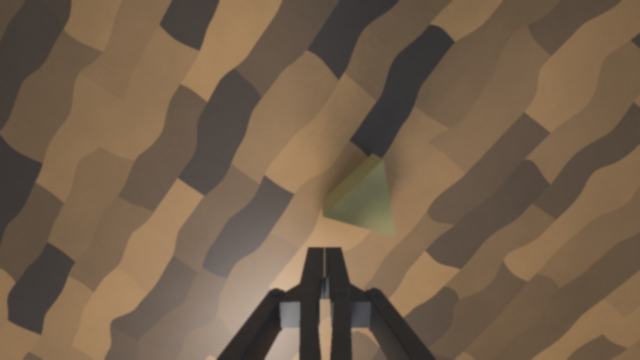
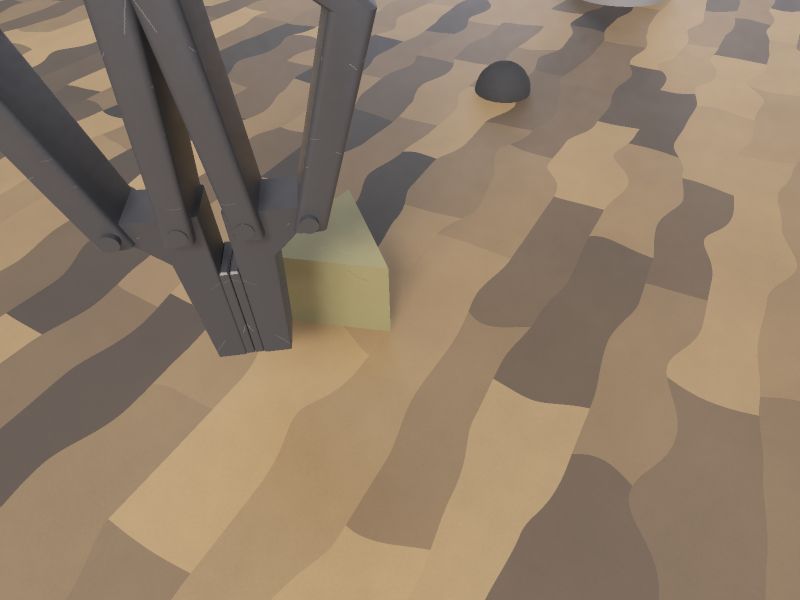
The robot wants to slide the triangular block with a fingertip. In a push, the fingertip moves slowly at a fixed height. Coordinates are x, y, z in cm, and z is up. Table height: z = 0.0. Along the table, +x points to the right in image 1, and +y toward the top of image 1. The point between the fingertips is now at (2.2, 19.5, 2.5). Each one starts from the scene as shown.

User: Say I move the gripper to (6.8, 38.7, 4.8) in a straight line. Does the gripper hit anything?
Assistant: Yes

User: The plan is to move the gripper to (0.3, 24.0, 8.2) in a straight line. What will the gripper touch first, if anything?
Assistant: Nothing

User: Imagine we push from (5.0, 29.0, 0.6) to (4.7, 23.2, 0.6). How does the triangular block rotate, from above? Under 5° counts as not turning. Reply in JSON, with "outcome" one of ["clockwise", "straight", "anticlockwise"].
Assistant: {"outcome": "clockwise"}
